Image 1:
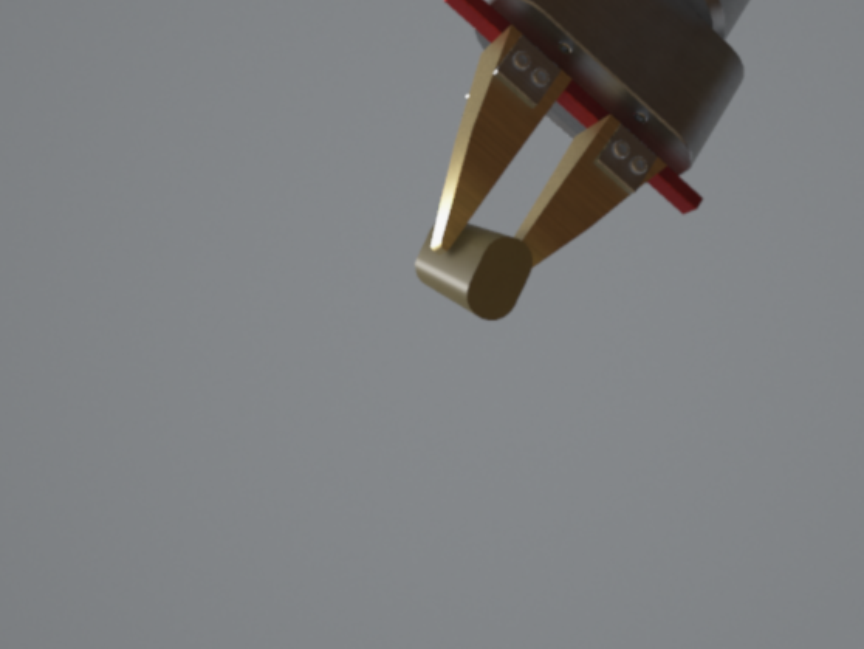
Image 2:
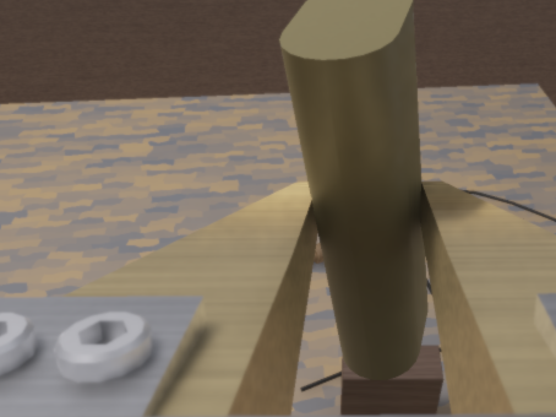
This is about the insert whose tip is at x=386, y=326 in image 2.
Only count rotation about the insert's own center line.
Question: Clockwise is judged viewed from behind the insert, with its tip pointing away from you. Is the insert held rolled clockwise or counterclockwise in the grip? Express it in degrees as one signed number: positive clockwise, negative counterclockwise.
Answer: 13.2
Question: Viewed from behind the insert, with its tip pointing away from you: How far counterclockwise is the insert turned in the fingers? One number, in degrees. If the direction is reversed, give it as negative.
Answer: -13.2
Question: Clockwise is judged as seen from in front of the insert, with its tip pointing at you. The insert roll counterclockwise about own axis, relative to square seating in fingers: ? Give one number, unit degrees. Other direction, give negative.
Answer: 13.2
